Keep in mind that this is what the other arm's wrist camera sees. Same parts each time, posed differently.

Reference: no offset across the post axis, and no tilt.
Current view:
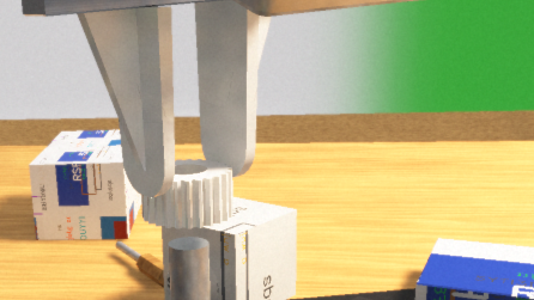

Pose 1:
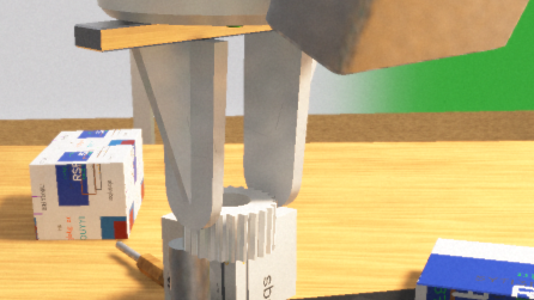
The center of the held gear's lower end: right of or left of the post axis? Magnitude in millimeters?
right, 13 mm

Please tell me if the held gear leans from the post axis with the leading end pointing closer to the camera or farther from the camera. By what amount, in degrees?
farther, 2 deg
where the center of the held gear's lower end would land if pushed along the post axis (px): [228, 249]

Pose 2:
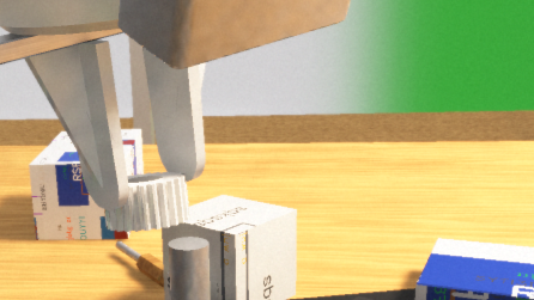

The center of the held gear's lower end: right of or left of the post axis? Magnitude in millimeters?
left, 13 mm

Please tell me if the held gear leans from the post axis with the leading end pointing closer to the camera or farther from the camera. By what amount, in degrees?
closer, 6 deg
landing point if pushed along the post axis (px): [148, 228]

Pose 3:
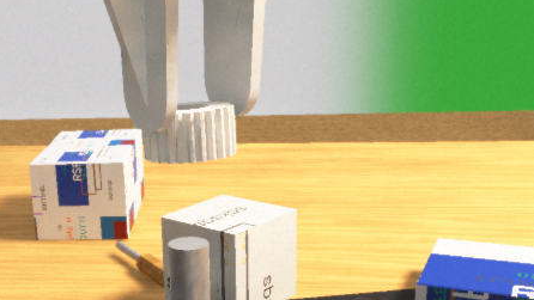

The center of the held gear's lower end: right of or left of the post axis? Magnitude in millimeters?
right, 2 mm

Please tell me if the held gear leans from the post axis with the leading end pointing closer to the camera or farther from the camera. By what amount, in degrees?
closer, 3 deg
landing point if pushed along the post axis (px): [193, 240]

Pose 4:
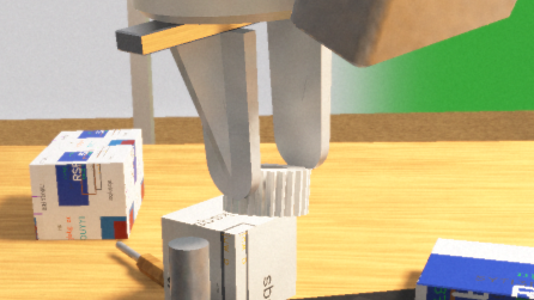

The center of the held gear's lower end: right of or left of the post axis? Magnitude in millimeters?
right, 26 mm

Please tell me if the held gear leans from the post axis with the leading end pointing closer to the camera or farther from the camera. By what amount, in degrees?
closer, 8 deg
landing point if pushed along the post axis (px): [265, 222]

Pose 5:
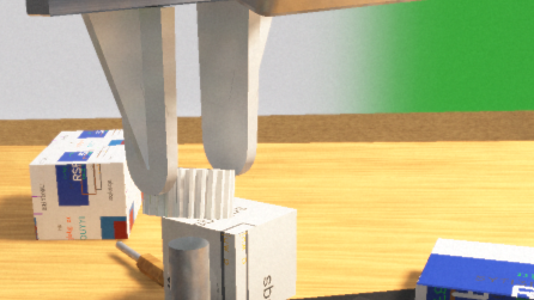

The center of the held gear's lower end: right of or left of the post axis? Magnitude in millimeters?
0 mm

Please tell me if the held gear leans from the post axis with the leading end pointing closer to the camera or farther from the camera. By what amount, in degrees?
closer, 13 deg
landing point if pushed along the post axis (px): [188, 243]

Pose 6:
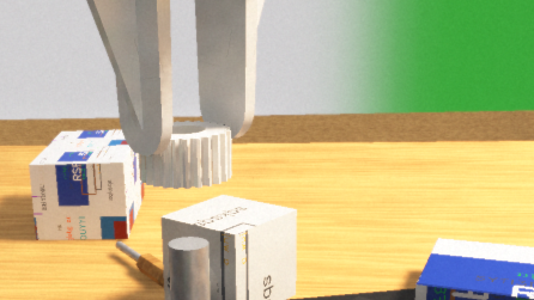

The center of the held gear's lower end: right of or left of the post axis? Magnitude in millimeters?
0 mm

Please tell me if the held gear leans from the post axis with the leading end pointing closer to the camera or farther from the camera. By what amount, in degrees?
0 deg
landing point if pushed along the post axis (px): [188, 243]

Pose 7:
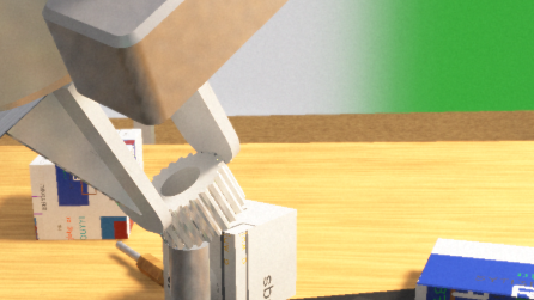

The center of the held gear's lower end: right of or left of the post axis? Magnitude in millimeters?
right, 5 mm

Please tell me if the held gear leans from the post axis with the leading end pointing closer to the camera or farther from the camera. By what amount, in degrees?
farther, 17 deg
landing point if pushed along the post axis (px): [204, 249]
